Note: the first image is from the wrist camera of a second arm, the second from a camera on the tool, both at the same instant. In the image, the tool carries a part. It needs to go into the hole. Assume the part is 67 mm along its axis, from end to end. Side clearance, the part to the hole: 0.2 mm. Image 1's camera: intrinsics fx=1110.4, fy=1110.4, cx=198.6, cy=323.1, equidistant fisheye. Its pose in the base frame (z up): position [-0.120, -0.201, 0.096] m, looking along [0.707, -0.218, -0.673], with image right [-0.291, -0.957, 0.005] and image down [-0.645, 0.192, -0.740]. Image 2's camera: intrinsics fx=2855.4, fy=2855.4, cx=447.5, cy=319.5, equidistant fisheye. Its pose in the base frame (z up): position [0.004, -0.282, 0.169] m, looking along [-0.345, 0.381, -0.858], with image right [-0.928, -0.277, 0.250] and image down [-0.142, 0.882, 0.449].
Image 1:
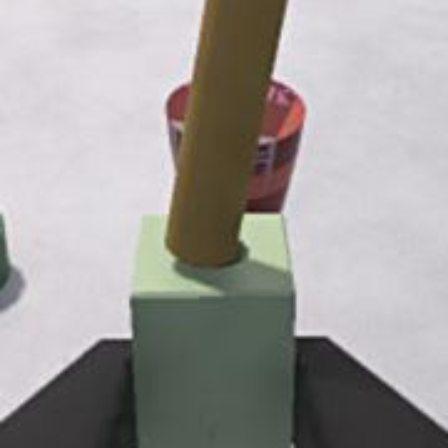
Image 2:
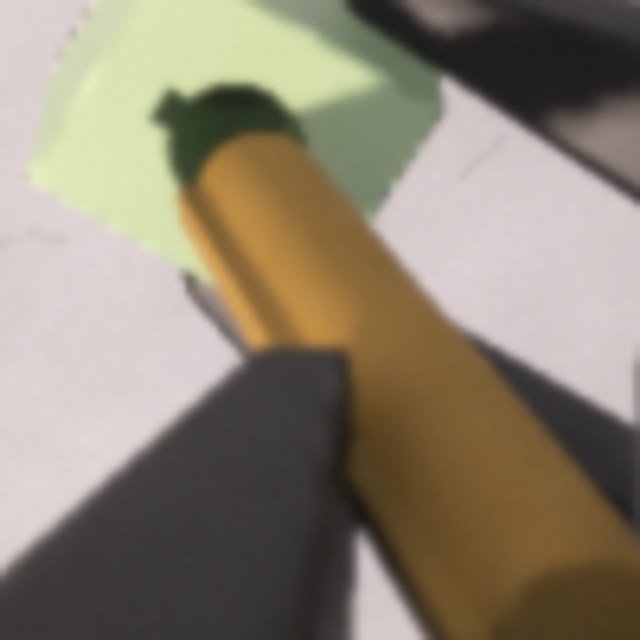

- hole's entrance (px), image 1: (212, 250)
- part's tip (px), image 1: (199, 248)
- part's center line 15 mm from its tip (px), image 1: (225, 109)
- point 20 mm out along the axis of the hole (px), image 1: (209, 57)
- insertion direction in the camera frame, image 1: [0.02, 0.86, 0.50]
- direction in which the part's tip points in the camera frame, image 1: [-0.16, 0.81, 0.57]
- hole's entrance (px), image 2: (235, 147)
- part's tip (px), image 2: (261, 195)
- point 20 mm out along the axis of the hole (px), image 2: (232, 278)
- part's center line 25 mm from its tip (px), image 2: (348, 316)
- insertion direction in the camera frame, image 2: [-0.06, -0.38, 0.92]
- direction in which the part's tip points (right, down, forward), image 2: [-0.23, -0.27, 0.94]
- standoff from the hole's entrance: 1 mm
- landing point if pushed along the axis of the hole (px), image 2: (261, 186)
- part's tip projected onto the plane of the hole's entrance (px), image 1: (200, 261)
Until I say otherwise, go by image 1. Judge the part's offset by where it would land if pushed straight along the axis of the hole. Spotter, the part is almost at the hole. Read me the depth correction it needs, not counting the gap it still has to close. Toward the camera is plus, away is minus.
-2 mm
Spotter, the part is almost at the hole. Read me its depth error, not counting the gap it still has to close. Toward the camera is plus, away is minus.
+2 mm
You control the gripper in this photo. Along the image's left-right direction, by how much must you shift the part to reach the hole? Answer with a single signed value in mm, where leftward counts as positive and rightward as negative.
-1 mm
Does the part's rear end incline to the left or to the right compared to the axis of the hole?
right
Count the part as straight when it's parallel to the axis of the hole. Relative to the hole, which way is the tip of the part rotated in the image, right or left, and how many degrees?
Left, 10 degrees
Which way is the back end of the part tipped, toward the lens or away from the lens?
Toward the lens
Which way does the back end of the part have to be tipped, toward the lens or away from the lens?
Away from the lens
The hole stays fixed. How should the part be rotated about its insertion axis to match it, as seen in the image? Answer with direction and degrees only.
clockwise 34 degrees
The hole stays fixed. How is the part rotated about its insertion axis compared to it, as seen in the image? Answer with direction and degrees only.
counterclockwise 34 degrees
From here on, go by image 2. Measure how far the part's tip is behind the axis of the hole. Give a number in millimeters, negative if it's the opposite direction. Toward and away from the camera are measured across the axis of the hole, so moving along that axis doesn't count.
2
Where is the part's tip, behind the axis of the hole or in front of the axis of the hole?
behind
